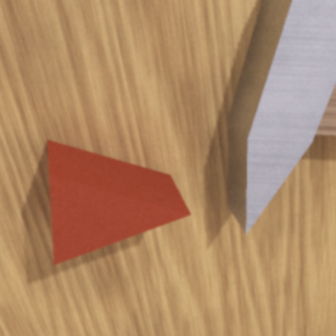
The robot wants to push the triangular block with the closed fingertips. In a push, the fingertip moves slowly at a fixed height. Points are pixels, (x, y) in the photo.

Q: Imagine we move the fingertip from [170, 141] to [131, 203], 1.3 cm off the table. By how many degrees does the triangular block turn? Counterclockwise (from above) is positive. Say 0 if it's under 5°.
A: -31
